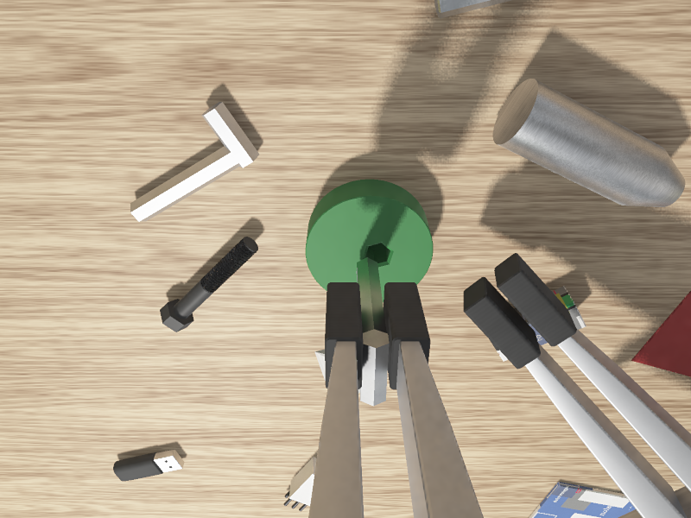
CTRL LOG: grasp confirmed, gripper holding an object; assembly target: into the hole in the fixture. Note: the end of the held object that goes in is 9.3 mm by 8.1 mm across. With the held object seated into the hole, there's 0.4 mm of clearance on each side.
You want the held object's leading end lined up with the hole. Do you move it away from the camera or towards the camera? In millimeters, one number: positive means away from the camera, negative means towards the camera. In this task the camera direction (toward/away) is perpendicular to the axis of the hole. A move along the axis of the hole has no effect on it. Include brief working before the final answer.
Tip at (366, 267), hole at (378, 255)
Gap along the axis ≈ 3.5 mm
Pushed straight in, it lands at (366, 262)
Its miss has a component of 6.0 px away from the camera
Scale that way ≈ 2.14 px/mm
Offset = 6.0 / 2.14 = 2.8 mm
So: -2.8

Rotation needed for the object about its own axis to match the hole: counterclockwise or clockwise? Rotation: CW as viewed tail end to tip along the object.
Clockwise

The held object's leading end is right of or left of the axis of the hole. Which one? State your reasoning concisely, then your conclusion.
Tip at (366, 267), hole at (378, 255)
Gap along the axis ≈ 3.5 mm
Pushed straight in, it lands at (366, 262)
Its miss has a component of 12.0 px left
Scale that way ≈ 2.55 px/mm
Offset = 12.0 / 2.55 = 4.7 mm
So: Left

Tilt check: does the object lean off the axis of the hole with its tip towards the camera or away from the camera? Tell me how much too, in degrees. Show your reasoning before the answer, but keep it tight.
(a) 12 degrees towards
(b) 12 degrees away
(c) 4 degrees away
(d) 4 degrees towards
If it were straight, the object would be seen about 34° from end-on
It's seen about 30° from end-on
Its tail end leans 34 - 30 = 4° towards the camera, so its tip points away from the camera
So: c
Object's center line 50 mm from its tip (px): (374, 347)
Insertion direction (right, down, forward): [0.01, -0.54, 0.84]
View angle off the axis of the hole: 33 degrees
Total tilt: 4 degrees
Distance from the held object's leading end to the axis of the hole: 5.5 mm
